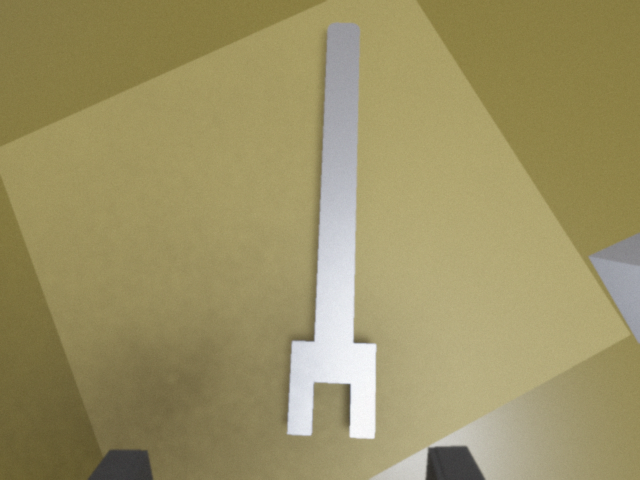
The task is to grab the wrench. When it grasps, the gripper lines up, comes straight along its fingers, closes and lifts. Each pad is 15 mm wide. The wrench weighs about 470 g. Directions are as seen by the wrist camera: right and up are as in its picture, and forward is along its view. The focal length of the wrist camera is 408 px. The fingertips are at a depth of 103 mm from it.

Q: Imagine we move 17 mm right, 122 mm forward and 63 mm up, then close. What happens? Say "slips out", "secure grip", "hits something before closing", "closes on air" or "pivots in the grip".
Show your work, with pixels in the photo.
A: Open fingertips: (274, 232) and (399, 230)
Their height above the table: 10 mm
Way in: clear.
The fingers overlap it by 6 mm from their tips.
Width at the pads: 19 mm
Once gripped, the pads press on it about 5° from head-on.
Weight: about 470 g
Center of mass: (337, 229)
The pads can hold that.
Answer: secure grip

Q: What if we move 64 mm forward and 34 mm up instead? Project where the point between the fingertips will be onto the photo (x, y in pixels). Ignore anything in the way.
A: (300, 298)

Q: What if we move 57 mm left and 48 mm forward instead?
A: (145, 397)
